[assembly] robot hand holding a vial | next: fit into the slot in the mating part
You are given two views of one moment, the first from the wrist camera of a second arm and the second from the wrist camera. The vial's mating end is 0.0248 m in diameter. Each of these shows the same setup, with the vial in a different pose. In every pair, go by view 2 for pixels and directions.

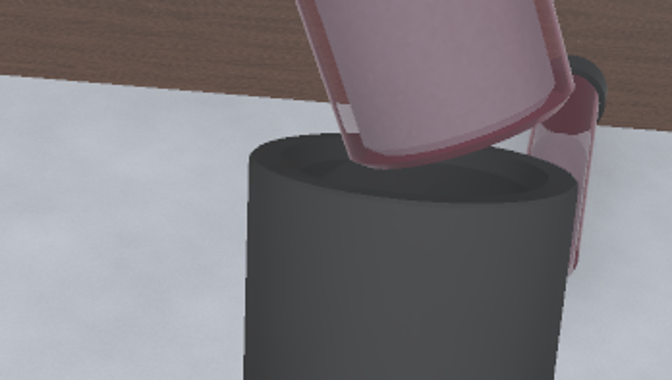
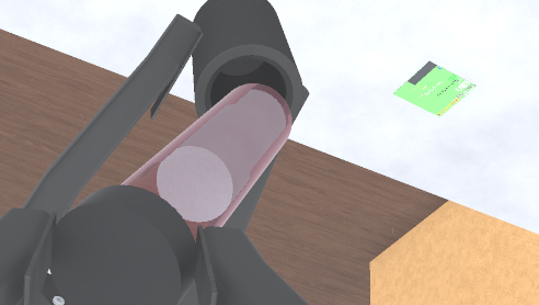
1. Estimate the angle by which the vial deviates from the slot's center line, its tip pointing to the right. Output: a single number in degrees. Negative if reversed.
18
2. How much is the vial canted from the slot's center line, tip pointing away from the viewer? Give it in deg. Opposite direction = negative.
14
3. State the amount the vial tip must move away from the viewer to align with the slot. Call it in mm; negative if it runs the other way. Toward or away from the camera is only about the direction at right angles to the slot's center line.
-6

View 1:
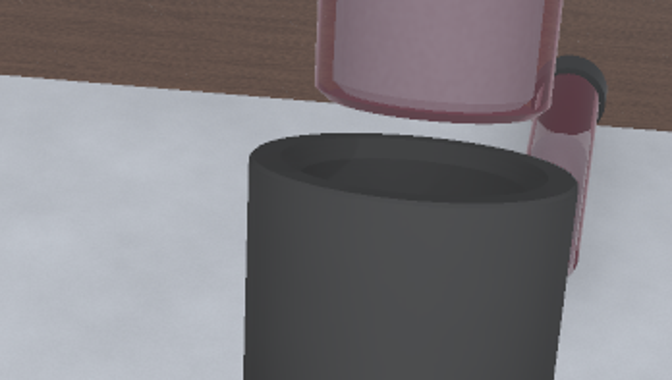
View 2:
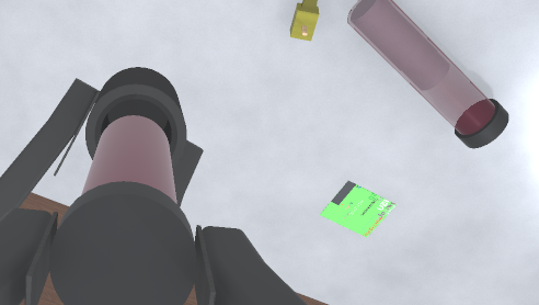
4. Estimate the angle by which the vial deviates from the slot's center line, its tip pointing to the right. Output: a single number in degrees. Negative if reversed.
0
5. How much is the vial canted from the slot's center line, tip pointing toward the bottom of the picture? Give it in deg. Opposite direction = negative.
0
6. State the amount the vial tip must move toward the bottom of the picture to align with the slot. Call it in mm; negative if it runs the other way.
-4

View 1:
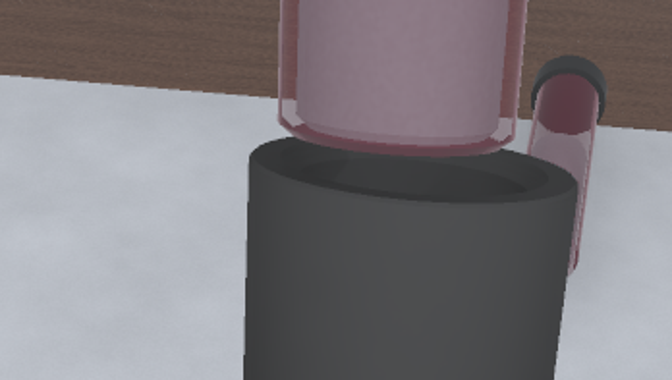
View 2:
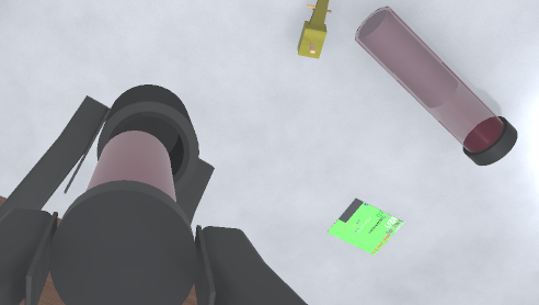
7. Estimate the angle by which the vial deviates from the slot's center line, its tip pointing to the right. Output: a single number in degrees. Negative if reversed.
0
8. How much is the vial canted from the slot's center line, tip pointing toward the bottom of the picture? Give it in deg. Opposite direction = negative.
2
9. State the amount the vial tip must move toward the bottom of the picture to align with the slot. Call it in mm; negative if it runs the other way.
-4

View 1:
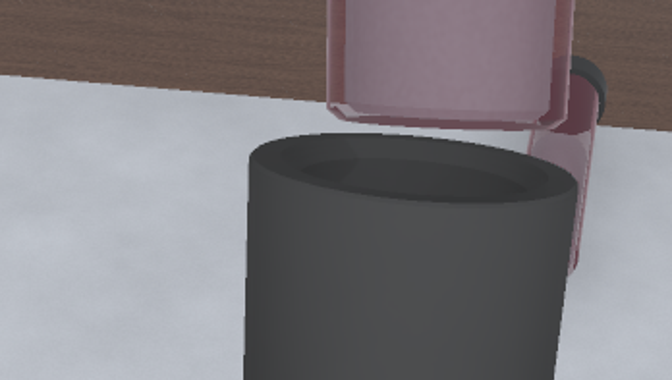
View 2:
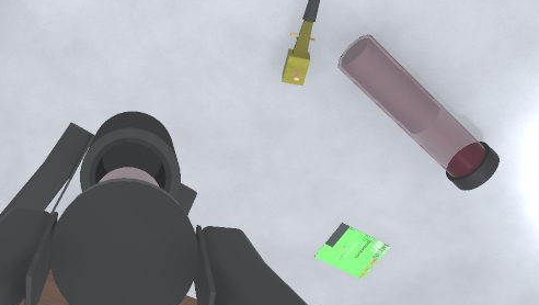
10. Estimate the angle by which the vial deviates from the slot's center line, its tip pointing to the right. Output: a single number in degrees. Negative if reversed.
-1
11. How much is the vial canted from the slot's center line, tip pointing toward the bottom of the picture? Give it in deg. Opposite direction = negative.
7
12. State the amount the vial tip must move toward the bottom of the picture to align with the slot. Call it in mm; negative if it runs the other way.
-7

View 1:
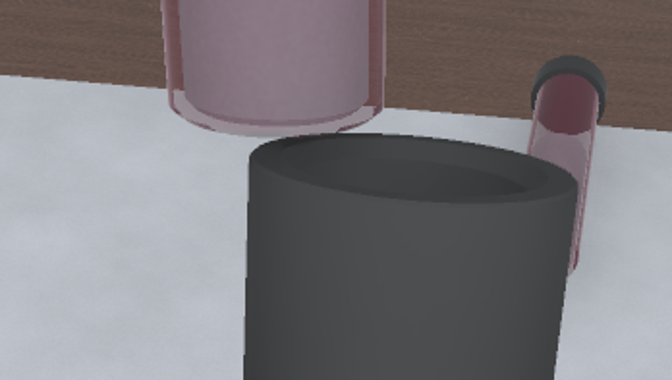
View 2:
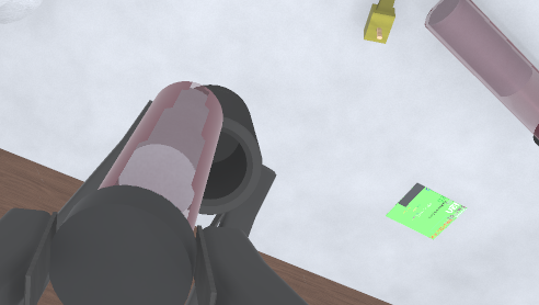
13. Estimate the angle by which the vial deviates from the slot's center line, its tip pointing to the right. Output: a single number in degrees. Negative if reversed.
6
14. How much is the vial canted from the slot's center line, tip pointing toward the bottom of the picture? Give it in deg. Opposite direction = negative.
-4
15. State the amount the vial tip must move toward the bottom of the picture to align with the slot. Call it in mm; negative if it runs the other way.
18
